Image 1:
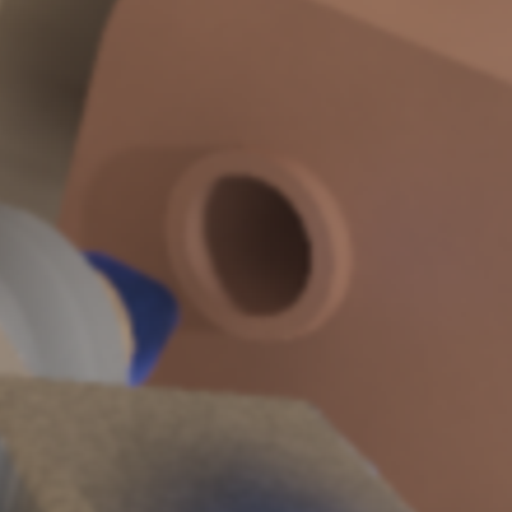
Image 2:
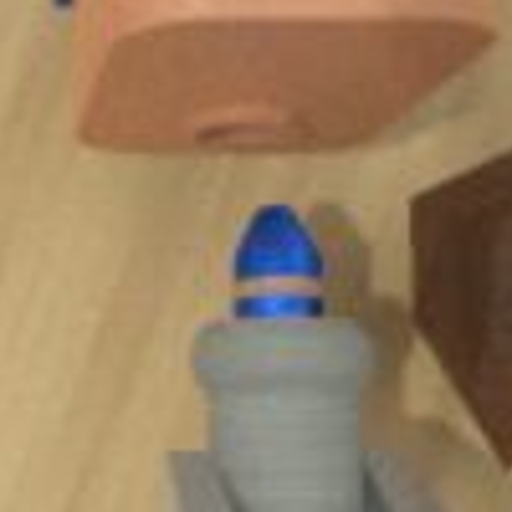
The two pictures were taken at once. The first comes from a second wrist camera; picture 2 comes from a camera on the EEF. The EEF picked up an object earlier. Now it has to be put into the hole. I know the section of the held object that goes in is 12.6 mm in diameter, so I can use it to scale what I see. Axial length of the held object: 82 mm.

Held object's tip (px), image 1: (154, 307)
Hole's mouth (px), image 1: (246, 245)
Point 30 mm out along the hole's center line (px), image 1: (16, 300)
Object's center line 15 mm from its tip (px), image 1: (38, 336)
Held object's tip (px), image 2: (274, 208)
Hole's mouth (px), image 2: (241, 135)
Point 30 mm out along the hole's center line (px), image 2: (248, 340)
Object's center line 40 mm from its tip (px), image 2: (285, 489)
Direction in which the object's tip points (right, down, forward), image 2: [0.00, -0.99, 0.17]
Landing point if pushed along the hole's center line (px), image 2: (271, 136)
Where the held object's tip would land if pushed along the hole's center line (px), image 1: (233, 287)

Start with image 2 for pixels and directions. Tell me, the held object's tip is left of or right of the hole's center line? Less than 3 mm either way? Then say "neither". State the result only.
Right

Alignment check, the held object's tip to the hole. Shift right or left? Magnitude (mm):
Left, 4.3 mm

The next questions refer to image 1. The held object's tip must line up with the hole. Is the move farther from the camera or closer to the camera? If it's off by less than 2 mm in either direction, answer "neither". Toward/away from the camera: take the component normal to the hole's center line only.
Closer

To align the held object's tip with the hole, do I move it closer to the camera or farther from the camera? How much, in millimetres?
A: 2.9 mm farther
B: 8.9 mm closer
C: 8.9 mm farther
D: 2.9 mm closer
D
